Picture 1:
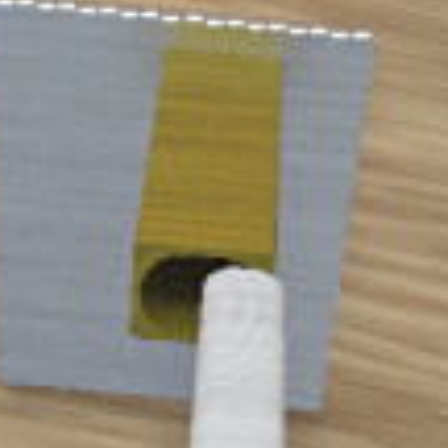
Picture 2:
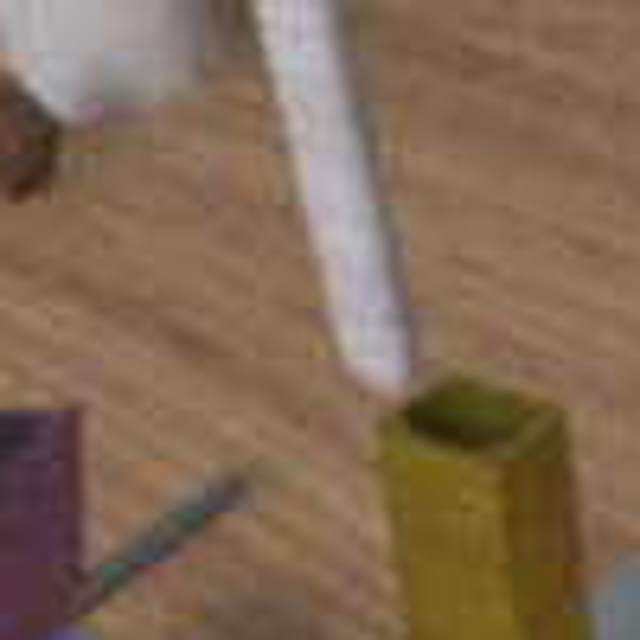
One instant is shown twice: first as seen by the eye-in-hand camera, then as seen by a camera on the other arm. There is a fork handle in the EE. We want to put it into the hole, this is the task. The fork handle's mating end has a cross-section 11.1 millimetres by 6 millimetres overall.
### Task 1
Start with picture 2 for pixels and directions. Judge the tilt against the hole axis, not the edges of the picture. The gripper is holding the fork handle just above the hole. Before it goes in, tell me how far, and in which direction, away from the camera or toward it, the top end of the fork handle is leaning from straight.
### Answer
4 degrees, toward the camera
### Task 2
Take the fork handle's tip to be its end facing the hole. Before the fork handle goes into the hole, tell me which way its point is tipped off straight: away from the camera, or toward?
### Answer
Away
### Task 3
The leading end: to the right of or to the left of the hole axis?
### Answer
left
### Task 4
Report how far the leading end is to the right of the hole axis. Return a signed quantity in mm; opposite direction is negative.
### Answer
-9.2
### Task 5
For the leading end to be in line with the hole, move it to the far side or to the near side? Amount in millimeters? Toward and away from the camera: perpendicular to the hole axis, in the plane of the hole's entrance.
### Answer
1.0 mm to the far side
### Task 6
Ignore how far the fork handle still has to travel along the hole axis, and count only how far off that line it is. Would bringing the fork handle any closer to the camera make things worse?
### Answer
Yes
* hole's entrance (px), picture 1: (201, 297)
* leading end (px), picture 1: (244, 281)
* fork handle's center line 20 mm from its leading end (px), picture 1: (241, 346)
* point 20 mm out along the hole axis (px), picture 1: (194, 372)
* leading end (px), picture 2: (388, 378)
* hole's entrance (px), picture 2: (469, 416)
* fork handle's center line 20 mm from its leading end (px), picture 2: (355, 240)
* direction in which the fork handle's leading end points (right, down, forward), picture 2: [0.14, 0.89, 0.43]
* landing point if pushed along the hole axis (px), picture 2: (396, 432)
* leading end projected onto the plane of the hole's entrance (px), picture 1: (246, 254)
